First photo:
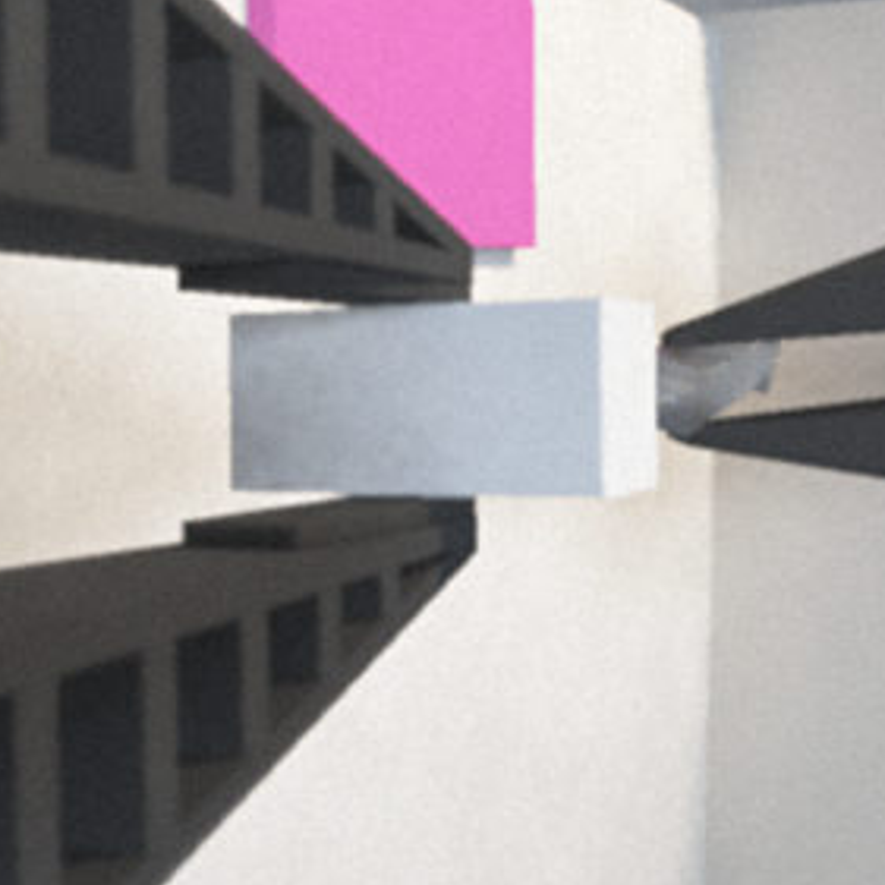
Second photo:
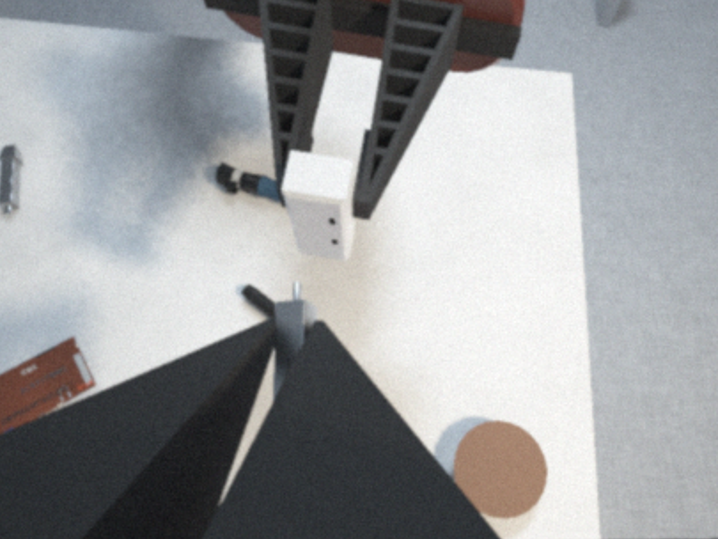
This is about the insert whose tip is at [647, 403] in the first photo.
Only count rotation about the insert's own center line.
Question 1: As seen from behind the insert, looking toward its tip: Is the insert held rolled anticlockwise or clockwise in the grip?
Anticlockwise
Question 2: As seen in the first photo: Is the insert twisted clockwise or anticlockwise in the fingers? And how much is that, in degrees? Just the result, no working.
Clockwise, 18°
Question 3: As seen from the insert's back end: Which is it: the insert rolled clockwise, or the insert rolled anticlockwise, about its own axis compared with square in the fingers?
Anticlockwise
